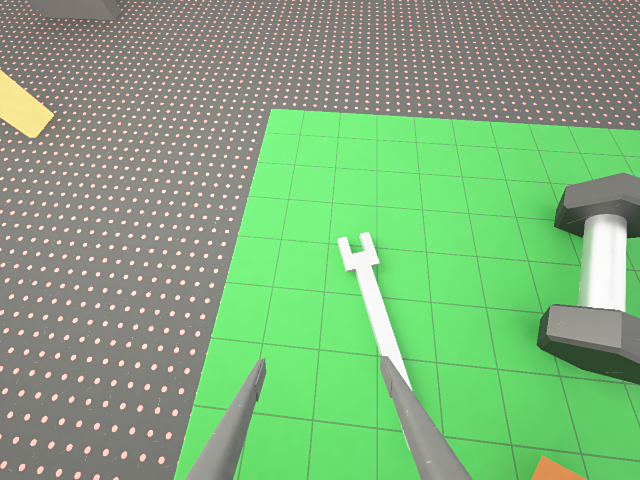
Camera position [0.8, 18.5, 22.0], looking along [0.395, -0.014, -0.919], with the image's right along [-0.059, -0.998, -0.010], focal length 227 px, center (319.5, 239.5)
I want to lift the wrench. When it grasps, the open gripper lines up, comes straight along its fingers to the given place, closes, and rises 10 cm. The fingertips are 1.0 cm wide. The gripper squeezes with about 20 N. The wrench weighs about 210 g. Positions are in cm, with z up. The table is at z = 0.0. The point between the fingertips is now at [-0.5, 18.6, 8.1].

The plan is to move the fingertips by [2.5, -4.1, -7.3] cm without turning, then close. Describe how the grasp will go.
It's held firmly, and lifts cleanly.

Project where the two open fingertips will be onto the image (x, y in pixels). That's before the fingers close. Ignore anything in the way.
[332, 320] and [402, 318]

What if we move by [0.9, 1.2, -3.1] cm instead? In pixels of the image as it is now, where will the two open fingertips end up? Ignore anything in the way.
[259, 346] and [350, 344]

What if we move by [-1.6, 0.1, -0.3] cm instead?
[265, 398] and [382, 395]

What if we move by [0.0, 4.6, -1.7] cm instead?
[196, 366] and [298, 363]

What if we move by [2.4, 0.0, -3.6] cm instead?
[278, 322] and [363, 320]

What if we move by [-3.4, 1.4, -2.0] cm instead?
[247, 430] and [357, 427]

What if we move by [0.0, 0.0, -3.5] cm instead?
[277, 359] and [368, 356]

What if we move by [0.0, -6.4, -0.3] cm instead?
[381, 356] and [492, 353]
